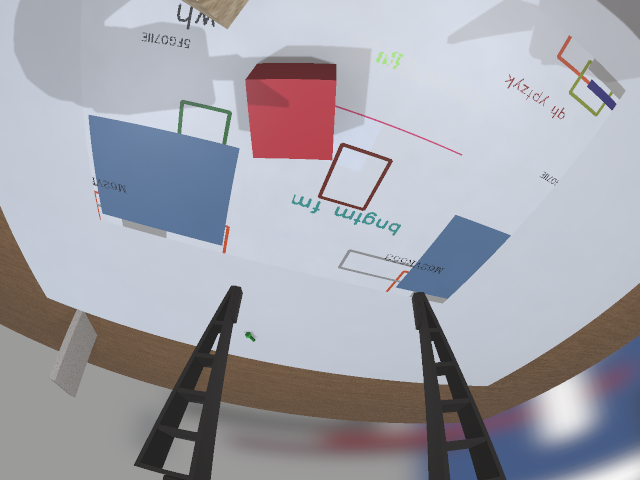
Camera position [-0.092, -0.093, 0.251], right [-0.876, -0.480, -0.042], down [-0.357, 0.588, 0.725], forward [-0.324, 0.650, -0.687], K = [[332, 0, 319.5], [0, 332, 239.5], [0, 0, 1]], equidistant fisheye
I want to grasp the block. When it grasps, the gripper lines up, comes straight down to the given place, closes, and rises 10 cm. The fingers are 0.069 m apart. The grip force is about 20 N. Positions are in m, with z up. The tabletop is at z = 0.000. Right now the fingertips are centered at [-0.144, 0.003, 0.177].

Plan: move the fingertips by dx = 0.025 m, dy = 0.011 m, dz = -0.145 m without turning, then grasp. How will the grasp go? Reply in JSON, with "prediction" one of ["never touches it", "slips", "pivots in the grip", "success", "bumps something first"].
{"prediction": "success"}

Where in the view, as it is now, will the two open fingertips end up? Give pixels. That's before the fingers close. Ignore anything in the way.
[247, 121] and [341, 121]
